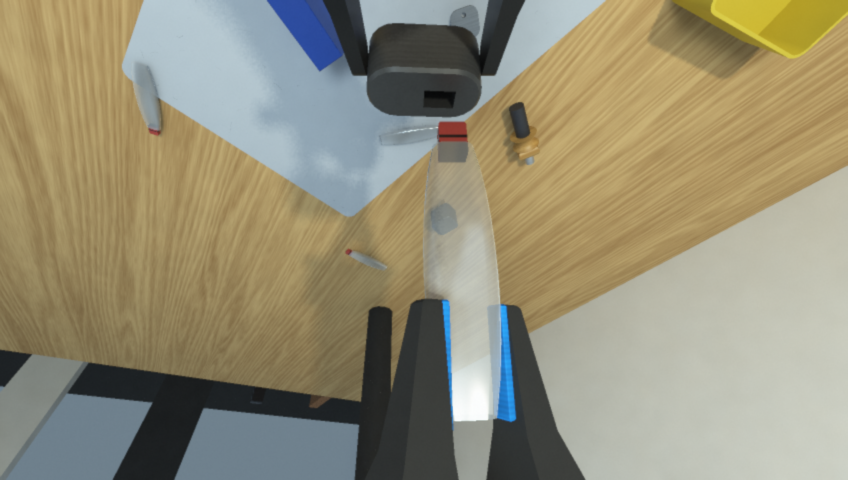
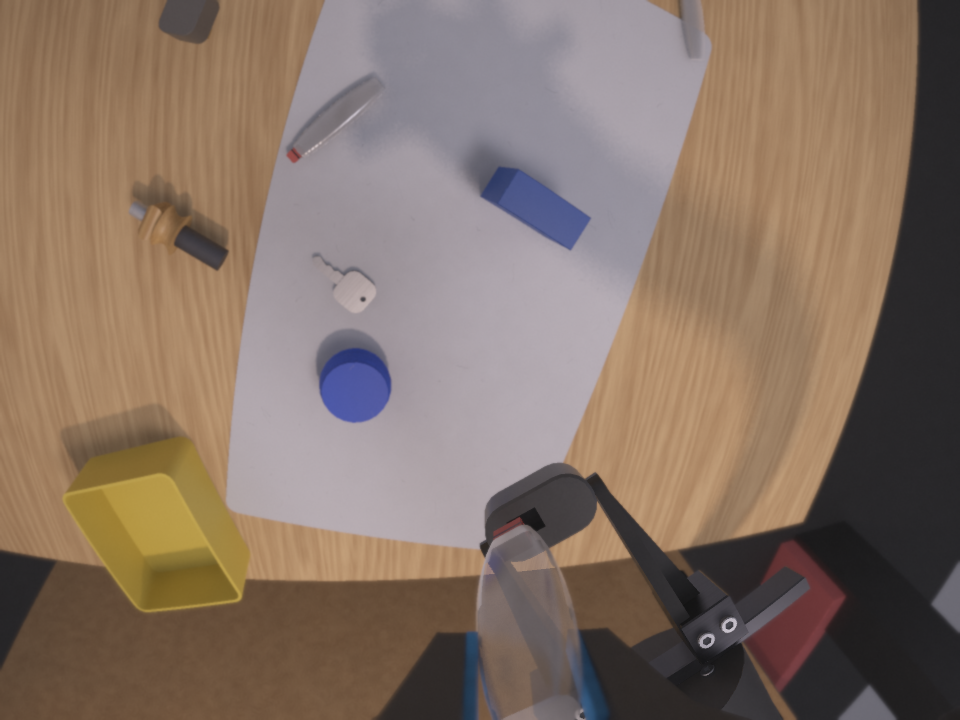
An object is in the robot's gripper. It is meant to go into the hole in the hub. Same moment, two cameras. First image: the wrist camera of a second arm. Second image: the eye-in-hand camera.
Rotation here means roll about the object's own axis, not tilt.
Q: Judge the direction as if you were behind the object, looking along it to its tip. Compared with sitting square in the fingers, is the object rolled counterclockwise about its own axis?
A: Yes
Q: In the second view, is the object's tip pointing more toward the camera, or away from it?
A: Away
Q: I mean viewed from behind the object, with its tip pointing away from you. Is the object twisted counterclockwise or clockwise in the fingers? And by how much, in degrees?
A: Counterclockwise, 31°
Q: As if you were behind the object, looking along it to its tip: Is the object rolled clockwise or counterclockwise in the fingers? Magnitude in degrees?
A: Counterclockwise, 31°
